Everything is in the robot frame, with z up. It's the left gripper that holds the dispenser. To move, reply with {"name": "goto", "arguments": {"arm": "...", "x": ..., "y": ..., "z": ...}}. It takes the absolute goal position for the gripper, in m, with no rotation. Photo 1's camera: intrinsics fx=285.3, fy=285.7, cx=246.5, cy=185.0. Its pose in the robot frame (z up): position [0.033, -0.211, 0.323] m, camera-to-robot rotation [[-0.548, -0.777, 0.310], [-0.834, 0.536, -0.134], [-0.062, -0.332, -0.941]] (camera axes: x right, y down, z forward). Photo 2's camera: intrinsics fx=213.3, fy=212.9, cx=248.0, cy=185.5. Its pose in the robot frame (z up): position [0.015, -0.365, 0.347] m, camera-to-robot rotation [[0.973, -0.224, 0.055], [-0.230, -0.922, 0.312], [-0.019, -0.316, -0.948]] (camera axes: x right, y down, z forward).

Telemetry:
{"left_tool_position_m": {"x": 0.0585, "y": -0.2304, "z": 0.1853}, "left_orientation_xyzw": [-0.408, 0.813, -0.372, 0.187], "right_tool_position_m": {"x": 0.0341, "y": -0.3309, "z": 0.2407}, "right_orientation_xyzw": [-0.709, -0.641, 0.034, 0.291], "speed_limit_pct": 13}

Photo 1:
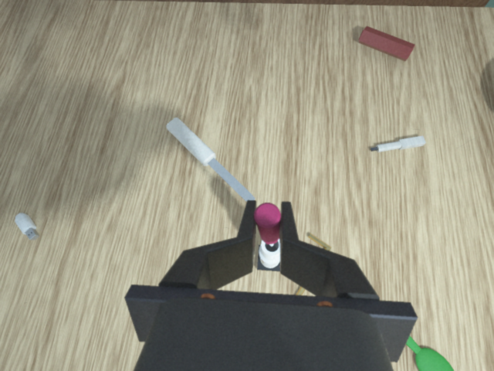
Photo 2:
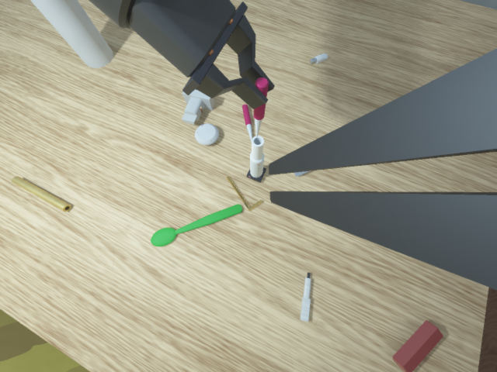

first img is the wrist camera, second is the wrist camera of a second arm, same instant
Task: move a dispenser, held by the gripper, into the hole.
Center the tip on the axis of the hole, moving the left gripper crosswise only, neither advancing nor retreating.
{"name": "goto", "arguments": {"arm": "left", "x": 0.0595, "y": -0.2315, "z": 0.1853}}

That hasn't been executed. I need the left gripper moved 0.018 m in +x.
{"name": "goto", "arguments": {"arm": "left", "x": 0.0765, "y": -0.2304, "z": 0.1853}}
